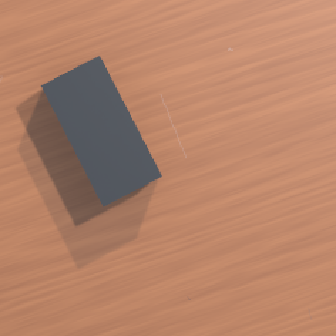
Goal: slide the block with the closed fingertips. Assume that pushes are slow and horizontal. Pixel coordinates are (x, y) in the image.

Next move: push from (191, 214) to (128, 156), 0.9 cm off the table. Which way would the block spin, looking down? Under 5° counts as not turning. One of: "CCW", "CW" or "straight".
straight
